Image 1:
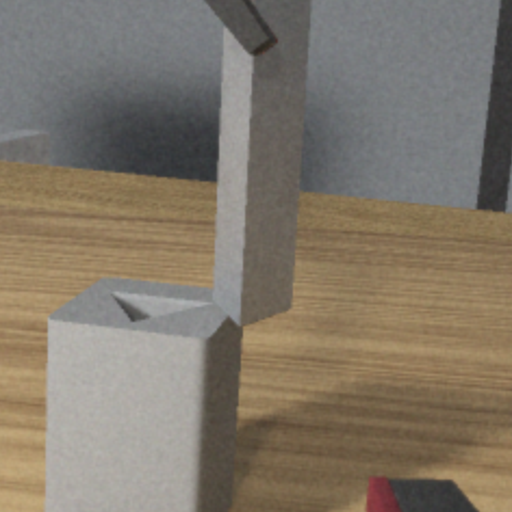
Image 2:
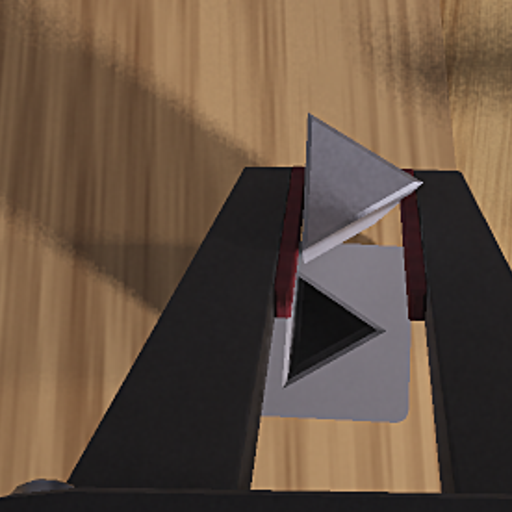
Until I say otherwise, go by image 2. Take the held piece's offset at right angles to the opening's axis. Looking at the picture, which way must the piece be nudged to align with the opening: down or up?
Down
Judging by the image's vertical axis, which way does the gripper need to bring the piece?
Down
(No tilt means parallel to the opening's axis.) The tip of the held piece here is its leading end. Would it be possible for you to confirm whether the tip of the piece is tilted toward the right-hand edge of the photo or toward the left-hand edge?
It is tilted toward the left-hand edge.
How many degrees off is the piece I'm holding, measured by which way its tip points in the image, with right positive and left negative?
-3°
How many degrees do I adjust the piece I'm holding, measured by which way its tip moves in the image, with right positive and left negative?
3°
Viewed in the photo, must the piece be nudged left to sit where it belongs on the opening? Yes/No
Yes
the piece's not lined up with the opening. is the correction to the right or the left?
to the left
